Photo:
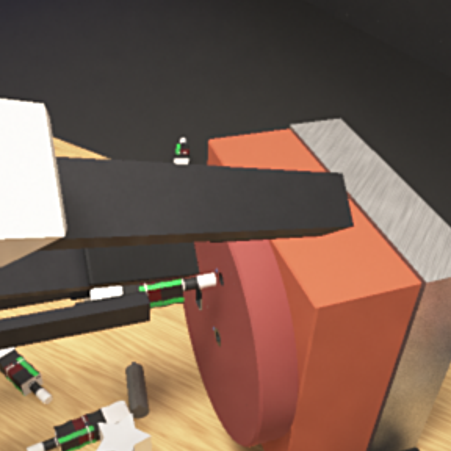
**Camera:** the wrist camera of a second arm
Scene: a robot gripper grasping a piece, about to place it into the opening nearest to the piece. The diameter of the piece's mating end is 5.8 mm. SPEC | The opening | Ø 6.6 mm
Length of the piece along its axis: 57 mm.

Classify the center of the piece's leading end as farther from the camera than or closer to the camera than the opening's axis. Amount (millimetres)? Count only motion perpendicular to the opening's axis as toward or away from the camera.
Hard to tell from this view: probably between 8 mm closer and 4 mm farther. I'd look again from closer, or from another side.

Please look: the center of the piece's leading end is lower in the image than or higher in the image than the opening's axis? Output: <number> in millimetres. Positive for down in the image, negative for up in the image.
-1

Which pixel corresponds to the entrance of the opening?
(221, 279)

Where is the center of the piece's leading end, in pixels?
(214, 279)

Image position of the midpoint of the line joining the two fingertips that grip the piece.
(142, 289)

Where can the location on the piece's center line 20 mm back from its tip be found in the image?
(172, 287)

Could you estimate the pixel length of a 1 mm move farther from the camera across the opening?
0.6

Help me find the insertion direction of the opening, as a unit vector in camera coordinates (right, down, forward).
[0.93, -0.18, 0.32]

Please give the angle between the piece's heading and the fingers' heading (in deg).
10.0

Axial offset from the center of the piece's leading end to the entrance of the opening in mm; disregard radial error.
4 mm

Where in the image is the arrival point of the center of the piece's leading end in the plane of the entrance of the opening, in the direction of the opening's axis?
(222, 277)

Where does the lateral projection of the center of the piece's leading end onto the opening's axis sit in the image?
(213, 280)
